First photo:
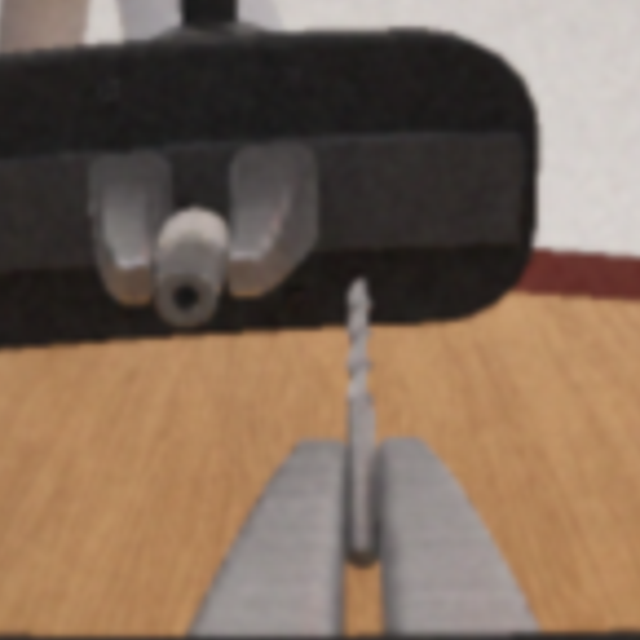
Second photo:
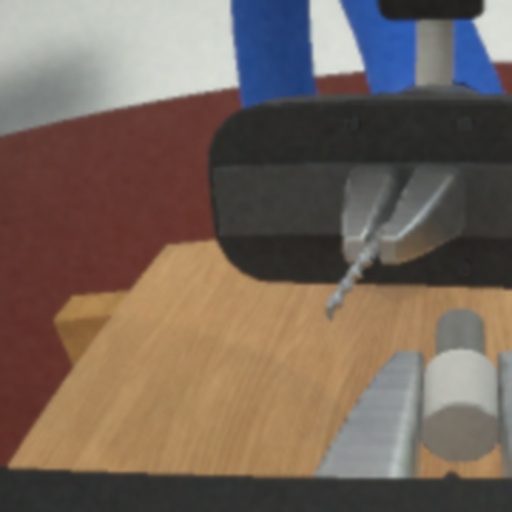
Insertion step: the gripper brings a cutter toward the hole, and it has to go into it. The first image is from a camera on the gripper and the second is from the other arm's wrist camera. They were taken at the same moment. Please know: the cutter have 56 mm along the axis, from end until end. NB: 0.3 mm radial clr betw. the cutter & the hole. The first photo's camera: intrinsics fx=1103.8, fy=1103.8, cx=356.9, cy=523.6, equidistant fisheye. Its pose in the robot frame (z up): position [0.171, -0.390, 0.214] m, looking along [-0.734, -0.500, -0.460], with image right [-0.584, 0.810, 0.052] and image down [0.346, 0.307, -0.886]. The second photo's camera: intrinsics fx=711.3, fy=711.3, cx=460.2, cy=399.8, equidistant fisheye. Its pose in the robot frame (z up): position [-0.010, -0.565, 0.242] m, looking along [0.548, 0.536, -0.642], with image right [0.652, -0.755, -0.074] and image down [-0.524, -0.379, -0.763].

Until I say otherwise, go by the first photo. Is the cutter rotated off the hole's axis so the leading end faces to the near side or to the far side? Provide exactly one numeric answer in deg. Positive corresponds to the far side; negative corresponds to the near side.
-8
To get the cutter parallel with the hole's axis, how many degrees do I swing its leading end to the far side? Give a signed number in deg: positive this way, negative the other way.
8
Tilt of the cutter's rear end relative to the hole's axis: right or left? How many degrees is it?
5° left
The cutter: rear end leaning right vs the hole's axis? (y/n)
No
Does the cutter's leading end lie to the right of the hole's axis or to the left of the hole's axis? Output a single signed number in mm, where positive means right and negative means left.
23.7
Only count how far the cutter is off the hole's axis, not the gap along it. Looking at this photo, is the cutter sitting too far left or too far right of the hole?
It's sitting too far right.
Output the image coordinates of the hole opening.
x=185, y=298
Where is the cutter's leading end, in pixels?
x=359, y=290
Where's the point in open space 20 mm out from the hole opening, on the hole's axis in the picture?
x=176, y=350
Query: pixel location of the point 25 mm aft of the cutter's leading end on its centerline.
x=360, y=385
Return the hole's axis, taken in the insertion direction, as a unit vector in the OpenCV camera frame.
[-0.09, -0.50, 0.86]
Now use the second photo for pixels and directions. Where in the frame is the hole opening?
x=460, y=327
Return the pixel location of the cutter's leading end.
x=329, y=313
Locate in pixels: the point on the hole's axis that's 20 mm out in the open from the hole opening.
x=460, y=274
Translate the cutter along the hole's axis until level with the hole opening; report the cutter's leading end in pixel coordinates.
x=326, y=323
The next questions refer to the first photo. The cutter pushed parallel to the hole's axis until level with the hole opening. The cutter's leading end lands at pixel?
x=357, y=282
